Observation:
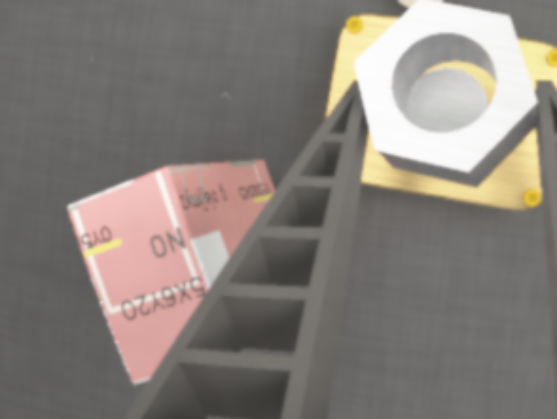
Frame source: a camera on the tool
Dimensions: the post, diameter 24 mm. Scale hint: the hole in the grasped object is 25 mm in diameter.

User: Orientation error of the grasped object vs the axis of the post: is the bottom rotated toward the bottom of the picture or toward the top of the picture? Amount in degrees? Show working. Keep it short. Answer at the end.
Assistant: Bottom at (454, 107)
20 mm back along its center line: (443, 82)
If it were straight, that would be at (451, 103)
The difference has a component of 21.0 px toward the top of the picture
At about 4.31 px/mm, that's 21.0 / 4.31 = 4.9 mm
Its top leans asin(4.9 / 20) = 14° that way, so its bottom points toward the bottom of the picture
Answer: 14 deg down
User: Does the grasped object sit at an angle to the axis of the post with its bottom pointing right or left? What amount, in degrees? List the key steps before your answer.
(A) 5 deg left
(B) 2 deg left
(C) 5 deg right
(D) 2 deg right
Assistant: Bottom at (454, 107)
20 mm back along its center line: (443, 82)
If it were straight, that would be at (451, 103)
The difference has a component of 8.1 px left
At about 4.31 px/mm, that's 8.1 / 4.31 = 1.9 mm
Its top leans asin(1.9 / 20) = 5° that way, so its bottom points right
Answer: C
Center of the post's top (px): (445, 109)
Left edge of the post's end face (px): (406, 109)
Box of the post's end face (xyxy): [406, 70, 485, 149]
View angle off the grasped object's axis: 18 deg
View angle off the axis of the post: 4 deg
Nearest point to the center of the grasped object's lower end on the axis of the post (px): (443, 107)
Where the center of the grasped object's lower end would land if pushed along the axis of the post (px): (455, 109)
